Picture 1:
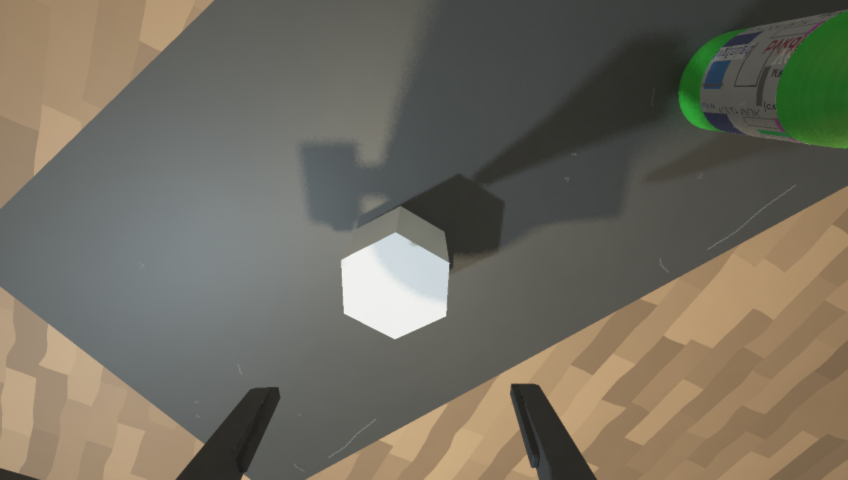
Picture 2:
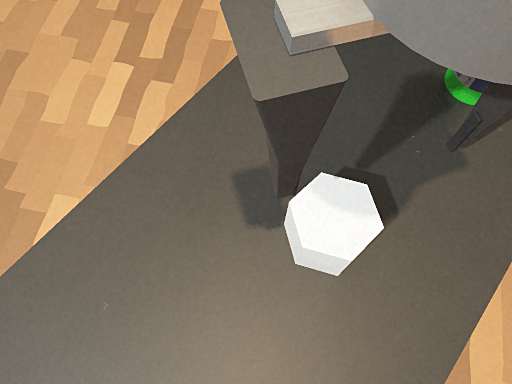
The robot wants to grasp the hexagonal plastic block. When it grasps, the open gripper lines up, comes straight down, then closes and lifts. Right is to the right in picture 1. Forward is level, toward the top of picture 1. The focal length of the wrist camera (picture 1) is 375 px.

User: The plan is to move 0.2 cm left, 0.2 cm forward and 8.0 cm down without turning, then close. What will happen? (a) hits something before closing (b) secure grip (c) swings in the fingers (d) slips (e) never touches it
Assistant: b

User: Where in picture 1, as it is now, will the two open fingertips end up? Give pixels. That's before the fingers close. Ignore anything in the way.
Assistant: [331, 271] and [473, 269]

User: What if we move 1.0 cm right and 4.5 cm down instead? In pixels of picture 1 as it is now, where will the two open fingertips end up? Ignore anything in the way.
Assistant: [340, 313] and [511, 310]

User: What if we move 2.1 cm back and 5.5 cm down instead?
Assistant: [327, 338] and [480, 335]
